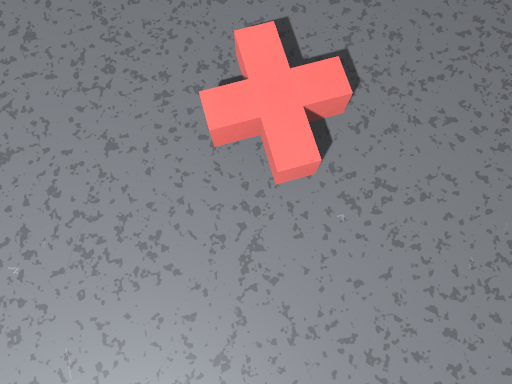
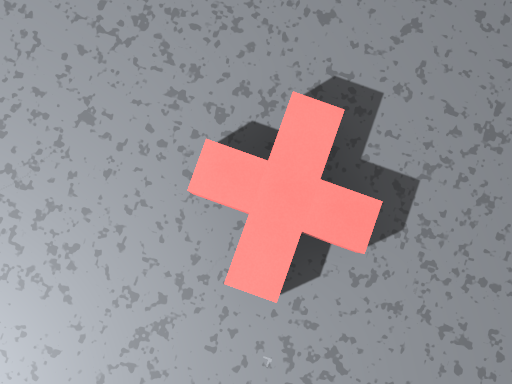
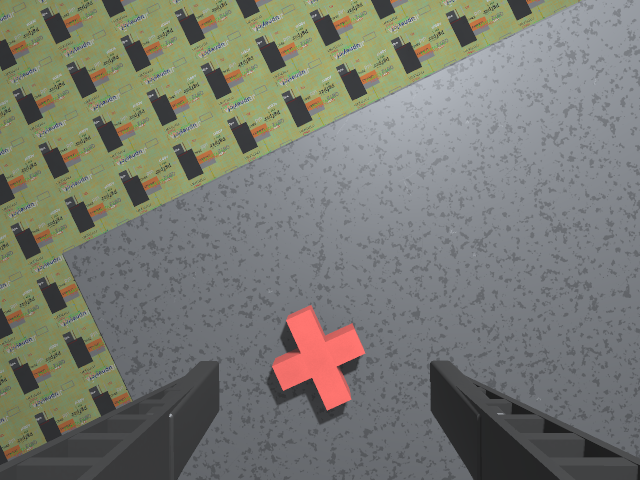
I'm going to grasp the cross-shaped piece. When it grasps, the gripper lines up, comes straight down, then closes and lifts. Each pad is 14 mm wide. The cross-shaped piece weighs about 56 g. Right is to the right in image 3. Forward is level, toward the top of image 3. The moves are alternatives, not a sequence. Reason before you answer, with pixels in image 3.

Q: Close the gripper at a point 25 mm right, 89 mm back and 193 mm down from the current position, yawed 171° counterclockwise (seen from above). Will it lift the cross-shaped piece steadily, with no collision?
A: Open fingertips: [312, 398] and [396, 411]
Their height above the table: 9 mm
Way in: clear.
The fingers overlap it by 12 mm from their tips.
They only catch its edge, so the first finger pushes it aside.
Answer: No

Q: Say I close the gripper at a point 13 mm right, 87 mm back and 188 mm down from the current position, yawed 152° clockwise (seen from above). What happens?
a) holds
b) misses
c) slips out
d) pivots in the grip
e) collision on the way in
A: Open fingertips: [301, 424] and [377, 384]
Their height above the table: 14 mm
Way in: clear.
The fingers overlap it by 7 mm from their tips.
Width at the pads: 21 mm
Once gripped, the pads press on it head-on.
Weight: about 56 g
Center of mass: [318, 355], 39 mm horizontally from the middle of where it's gripped
The pads can hold that.
Answer: a

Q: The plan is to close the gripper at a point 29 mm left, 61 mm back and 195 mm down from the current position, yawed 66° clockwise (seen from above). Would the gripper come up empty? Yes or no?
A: Open fingertips: [272, 332] and [307, 408]
Their height above the table: 7 mm
Way in: clear.
The fingers overlap it by 14 mm from their tips.
Width at the pads: 21 mm
Once gripped, the pads press on it head-on.
Weight: about 56 g
Center of mass: [318, 355], 28 mm horizontally from the middle of where it's gripped
The pads can hold that.
Answer: No

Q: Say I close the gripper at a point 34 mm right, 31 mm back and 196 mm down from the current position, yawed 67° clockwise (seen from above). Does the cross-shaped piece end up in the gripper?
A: Open fingertips: [347, 296] and [380, 373]
Their height above the table: 6 mm
Way in: clear.
The fingers overlap it by 15 mm from their tips.
Width at the pads: 21 mm
Once gripped, the pads press on it head-on.
Weight: about 56 g
Center of mass: [318, 355], 36 mm horizontally from the middle of where it's gripped
The pads can hold that.
Answer: Yes.

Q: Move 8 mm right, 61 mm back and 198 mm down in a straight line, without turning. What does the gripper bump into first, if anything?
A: Path of the gripper's tip: [324, 386] to [333, 369]
Height above the table: 202 mm to 4 mm
After 189 mm, a finger hits the cross-shaped piece at [288, 360].
Answer: The cross-shaped piece
